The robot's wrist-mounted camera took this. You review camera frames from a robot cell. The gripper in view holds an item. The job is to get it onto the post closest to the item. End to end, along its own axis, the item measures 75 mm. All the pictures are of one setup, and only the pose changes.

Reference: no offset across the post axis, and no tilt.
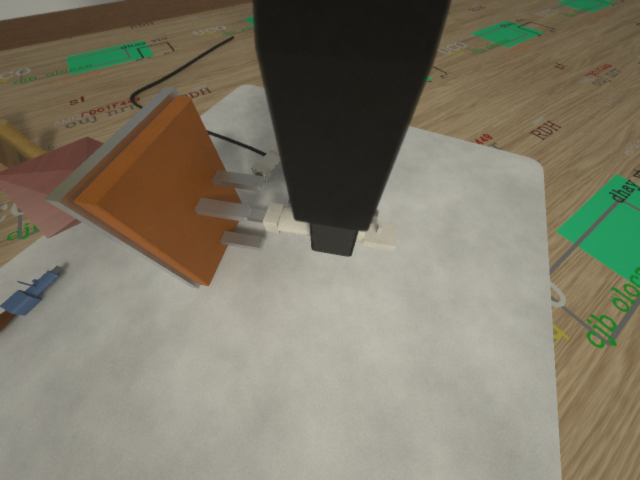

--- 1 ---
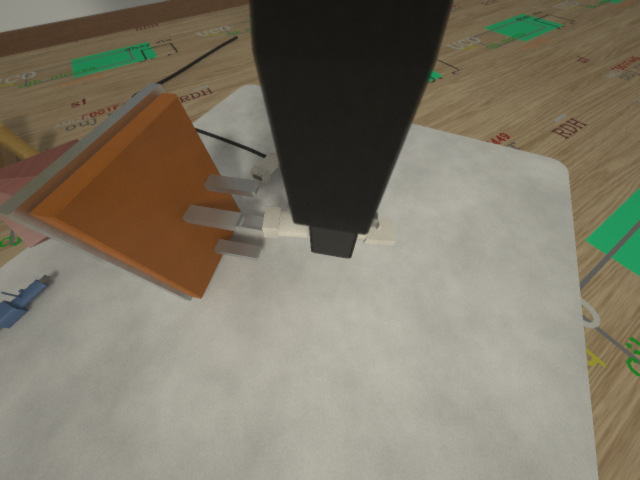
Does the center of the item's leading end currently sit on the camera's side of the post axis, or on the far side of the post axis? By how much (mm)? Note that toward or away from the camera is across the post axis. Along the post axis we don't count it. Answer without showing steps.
far side, 4.3 mm

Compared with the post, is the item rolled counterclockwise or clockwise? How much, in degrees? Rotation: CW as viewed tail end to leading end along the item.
counterclockwise, 1°

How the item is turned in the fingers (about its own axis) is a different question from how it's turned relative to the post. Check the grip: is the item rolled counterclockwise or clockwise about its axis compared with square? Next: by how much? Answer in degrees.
counterclockwise, 1°

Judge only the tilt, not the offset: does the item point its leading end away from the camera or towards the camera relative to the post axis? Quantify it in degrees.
towards, 13°

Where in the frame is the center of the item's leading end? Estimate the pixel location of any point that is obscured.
(264, 221)

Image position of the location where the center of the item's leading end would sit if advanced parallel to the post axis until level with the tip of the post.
(246, 218)

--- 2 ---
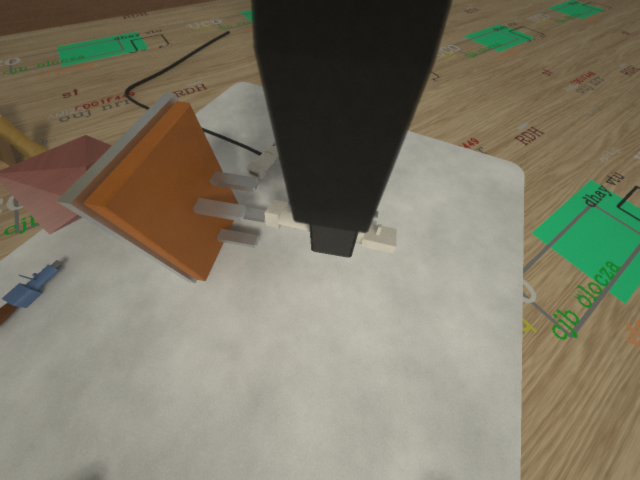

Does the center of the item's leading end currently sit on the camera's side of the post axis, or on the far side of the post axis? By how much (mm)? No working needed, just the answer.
camera's side, 5.6 mm

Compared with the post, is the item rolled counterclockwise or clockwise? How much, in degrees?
clockwise, 19°

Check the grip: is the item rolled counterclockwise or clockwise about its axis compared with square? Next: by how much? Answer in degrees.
clockwise, 18°

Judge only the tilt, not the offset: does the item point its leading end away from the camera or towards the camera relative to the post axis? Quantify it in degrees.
away, 5°

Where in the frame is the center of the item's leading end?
(270, 212)

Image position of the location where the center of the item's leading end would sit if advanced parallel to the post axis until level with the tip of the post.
(241, 207)

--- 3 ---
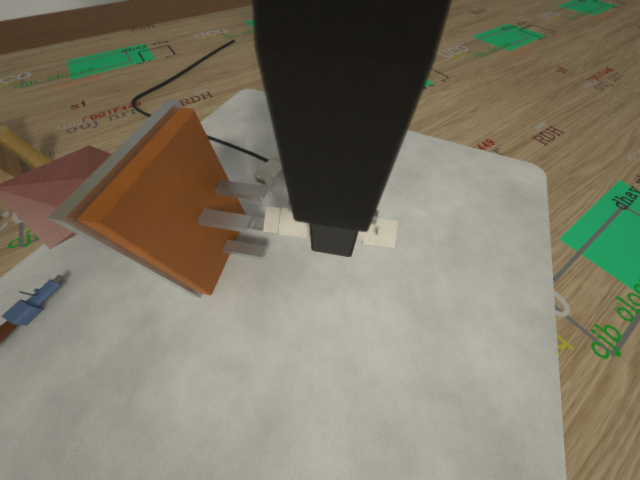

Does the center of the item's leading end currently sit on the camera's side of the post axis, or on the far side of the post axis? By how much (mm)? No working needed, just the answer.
camera's side, 0.4 mm

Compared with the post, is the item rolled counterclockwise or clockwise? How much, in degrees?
counterclockwise, 31°

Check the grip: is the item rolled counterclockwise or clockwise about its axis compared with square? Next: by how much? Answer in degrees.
counterclockwise, 31°

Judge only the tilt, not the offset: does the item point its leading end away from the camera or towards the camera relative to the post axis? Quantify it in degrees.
towards, 1°

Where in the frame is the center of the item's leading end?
(267, 219)

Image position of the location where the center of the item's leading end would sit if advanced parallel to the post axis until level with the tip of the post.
(252, 217)

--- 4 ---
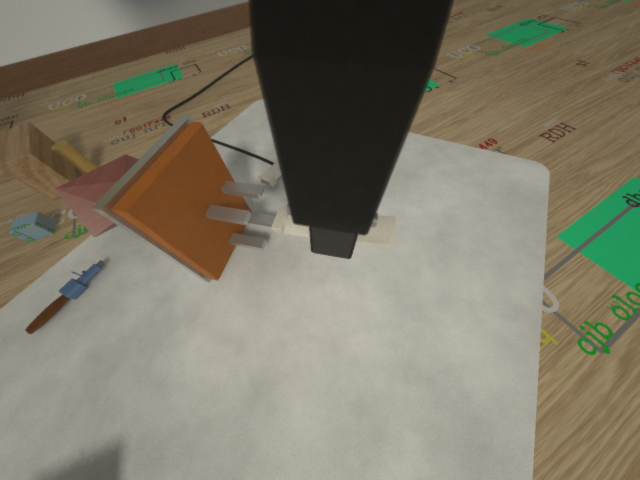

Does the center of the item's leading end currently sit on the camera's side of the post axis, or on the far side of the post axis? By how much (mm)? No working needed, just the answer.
camera's side, 1.6 mm

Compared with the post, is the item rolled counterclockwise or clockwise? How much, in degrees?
counterclockwise, 11°

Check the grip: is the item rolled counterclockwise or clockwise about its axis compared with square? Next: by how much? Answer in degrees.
counterclockwise, 9°

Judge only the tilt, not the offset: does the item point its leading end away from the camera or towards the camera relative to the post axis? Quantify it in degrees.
away, 18°

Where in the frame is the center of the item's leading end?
(279, 221)

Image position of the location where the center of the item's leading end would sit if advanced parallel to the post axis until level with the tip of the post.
(248, 216)

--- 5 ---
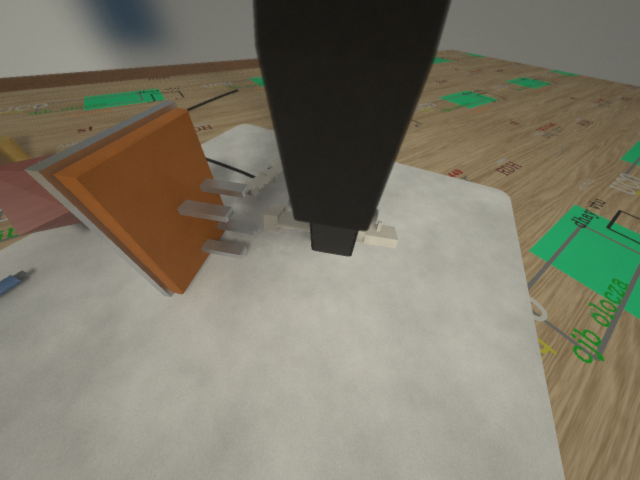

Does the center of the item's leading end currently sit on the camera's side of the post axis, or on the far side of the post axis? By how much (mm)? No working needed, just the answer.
camera's side, 2.5 mm

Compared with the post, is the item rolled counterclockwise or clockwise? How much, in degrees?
clockwise, 17°

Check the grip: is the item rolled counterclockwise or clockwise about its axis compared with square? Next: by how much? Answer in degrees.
clockwise, 28°

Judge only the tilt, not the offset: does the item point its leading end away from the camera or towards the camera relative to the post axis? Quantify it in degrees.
0°

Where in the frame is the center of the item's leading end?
(267, 216)

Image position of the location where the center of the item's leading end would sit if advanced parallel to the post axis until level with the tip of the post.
(229, 210)
